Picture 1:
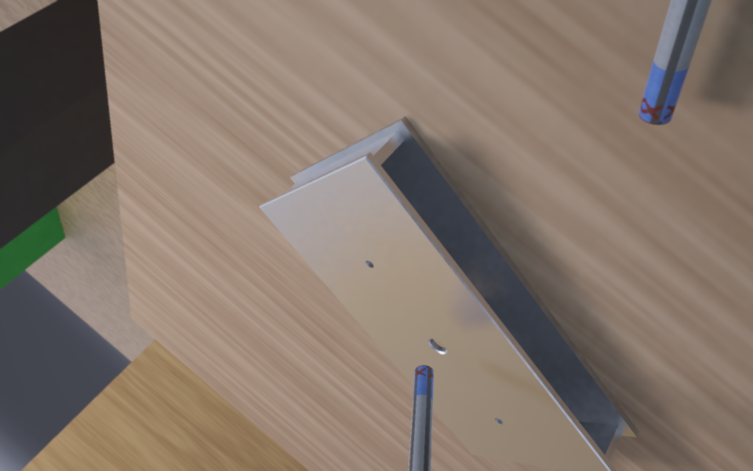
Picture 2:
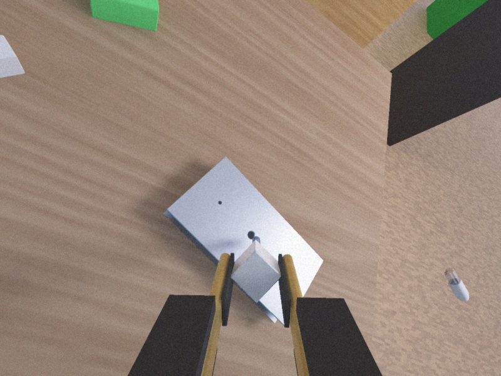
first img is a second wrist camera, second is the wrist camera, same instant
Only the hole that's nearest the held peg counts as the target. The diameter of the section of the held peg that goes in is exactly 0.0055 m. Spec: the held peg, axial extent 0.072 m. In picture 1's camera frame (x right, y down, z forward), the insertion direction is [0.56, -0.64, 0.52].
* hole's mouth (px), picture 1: (437, 346)
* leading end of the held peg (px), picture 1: (424, 371)
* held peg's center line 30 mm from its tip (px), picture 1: (419, 462)
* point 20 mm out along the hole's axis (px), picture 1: (402, 397)
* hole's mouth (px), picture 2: (251, 235)
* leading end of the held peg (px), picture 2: (256, 240)
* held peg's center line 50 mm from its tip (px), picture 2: (256, 260)
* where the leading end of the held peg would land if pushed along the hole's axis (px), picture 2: (249, 241)
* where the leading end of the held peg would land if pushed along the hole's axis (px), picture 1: (444, 342)
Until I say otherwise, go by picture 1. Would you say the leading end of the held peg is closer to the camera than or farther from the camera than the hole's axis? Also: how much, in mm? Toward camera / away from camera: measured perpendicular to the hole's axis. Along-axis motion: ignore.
closer, 5.0 mm
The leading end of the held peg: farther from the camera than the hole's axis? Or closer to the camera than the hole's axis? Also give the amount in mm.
closer, 5.0 mm
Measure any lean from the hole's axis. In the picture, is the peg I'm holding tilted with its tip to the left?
Yes
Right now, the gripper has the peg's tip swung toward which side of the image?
Left
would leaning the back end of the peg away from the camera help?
yes
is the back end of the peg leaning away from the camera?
no
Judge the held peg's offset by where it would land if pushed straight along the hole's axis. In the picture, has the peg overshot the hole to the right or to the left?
It has overshot to the right.
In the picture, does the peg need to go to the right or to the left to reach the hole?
It needs to go to the left.
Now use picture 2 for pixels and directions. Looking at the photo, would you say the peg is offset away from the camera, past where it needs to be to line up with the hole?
No
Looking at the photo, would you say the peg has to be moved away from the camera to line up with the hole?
Yes
